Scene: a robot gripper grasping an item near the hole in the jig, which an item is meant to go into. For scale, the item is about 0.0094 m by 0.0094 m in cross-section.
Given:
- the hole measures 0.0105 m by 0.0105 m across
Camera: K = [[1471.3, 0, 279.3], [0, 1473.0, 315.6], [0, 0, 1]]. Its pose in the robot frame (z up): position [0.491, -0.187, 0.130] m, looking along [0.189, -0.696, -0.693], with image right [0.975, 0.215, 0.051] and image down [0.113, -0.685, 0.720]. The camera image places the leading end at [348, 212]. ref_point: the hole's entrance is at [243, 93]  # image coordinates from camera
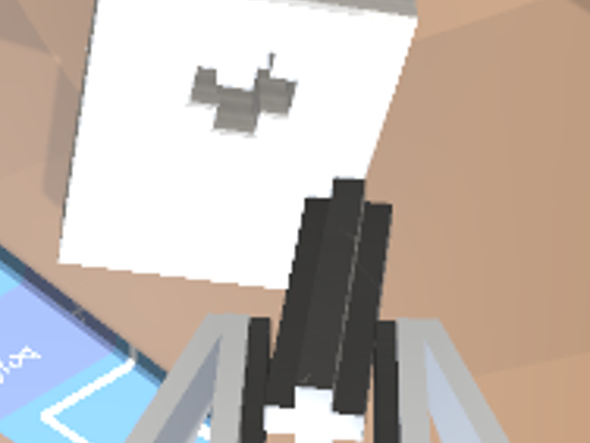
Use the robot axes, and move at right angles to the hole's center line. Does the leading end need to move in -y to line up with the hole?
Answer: no

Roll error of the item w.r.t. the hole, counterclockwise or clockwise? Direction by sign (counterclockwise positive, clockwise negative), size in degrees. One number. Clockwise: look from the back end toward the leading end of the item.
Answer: +13

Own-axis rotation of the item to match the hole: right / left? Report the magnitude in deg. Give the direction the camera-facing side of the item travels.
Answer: right, 13°

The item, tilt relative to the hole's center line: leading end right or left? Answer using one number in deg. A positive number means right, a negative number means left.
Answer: +11

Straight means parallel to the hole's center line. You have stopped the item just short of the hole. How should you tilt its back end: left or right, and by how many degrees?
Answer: Right, 11°

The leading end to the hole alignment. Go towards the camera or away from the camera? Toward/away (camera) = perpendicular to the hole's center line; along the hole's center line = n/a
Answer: towards

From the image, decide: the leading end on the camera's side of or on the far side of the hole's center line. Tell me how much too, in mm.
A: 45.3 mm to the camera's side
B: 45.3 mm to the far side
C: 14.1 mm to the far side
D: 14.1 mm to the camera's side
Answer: C

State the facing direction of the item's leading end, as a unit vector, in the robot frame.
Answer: [0.20, 0.00, -0.98]

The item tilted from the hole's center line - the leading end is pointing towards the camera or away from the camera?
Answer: away

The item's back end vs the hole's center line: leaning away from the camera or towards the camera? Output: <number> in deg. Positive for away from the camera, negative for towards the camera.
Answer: -3

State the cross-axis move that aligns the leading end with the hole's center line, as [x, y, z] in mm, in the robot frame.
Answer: [-13.5, 10.6, 0.0]

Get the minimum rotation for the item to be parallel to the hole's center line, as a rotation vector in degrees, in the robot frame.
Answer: [0, 11, 0]
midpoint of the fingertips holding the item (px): [322, 337]
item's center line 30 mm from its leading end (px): [314, 416]
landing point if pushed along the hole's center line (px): [345, 187]
